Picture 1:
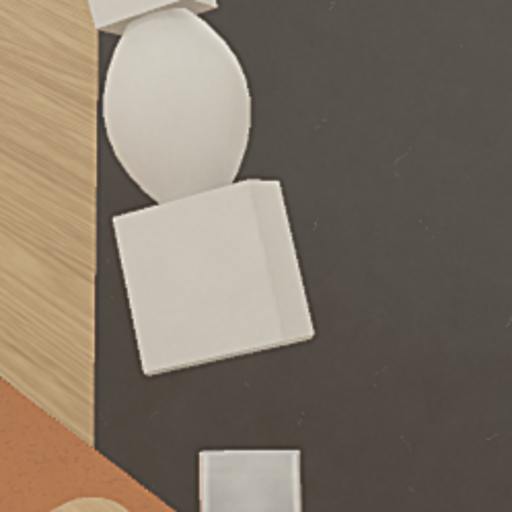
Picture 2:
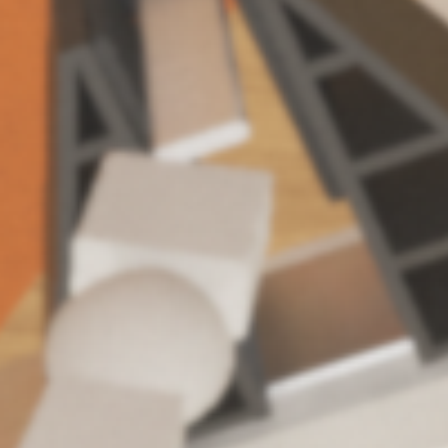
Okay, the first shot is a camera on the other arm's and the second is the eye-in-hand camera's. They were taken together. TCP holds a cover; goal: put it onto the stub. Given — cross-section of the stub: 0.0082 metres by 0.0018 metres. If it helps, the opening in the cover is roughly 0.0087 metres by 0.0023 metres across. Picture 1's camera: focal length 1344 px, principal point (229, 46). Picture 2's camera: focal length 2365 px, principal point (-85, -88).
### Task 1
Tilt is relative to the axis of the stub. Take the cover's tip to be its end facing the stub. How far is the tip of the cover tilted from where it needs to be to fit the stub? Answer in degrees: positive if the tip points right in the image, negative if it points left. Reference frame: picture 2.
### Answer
+13°
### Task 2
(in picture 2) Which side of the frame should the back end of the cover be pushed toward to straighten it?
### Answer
Right
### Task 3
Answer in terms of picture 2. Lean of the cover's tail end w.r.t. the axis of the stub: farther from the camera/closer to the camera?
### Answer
Closer
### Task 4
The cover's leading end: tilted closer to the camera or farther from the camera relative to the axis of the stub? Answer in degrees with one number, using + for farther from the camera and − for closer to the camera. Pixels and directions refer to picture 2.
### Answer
5
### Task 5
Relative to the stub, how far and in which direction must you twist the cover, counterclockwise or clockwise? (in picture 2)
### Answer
Twist it 24° counterclockwise.
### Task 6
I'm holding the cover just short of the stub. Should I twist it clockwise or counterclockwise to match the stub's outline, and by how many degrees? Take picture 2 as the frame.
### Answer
Counterclockwise, 24 degrees.
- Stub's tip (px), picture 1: (249, 452)
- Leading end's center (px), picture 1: (229, 357)
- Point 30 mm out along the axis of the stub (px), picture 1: (242, 85)
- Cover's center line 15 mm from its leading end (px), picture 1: (191, 180)
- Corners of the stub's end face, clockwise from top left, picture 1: (200, 451), (298, 449), (299, 454), (199, 456)
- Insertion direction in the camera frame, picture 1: [0.02, 1.00, -0.09]
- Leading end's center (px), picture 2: (188, 196)
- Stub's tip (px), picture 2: (201, 144)
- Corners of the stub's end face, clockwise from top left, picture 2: (151, 152), (243, 119), (251, 136), (159, 169)
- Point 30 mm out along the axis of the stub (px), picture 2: (235, 377)
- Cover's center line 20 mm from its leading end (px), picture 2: (142, 339)
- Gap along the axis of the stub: 7.6 mm
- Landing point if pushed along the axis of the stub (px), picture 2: (181, 143)
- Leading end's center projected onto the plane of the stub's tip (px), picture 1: (231, 451)
